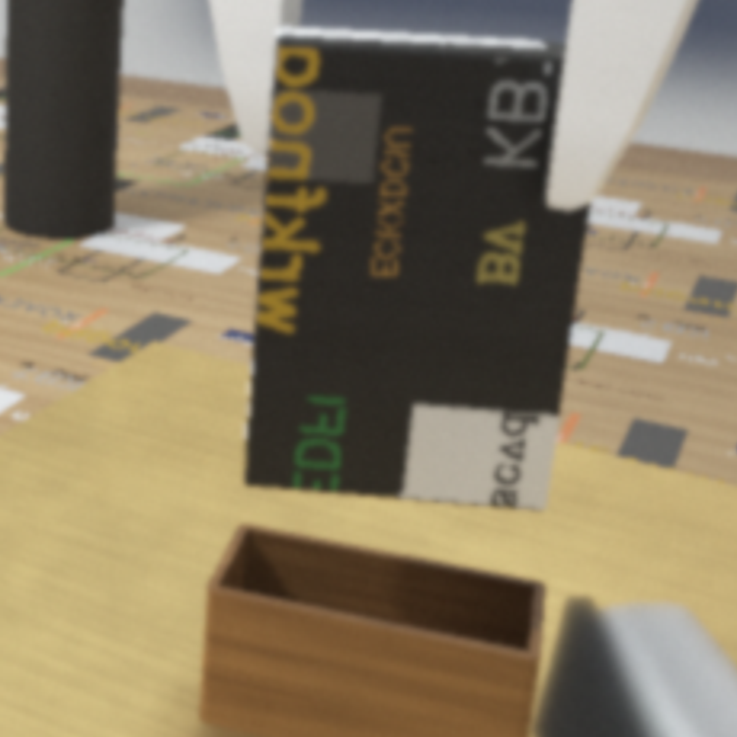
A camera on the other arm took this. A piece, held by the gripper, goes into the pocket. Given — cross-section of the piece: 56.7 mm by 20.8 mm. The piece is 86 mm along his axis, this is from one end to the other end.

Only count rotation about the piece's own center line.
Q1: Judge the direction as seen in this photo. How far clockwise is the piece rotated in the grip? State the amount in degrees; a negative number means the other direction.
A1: -29
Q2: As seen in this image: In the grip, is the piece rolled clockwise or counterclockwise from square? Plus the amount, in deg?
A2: counterclockwise, 29°
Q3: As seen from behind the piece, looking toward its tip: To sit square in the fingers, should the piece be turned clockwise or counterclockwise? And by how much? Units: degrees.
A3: clockwise, 29°
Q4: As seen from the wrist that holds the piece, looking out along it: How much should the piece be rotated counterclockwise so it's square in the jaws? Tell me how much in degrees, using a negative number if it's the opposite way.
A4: -29
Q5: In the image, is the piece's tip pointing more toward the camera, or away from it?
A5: away
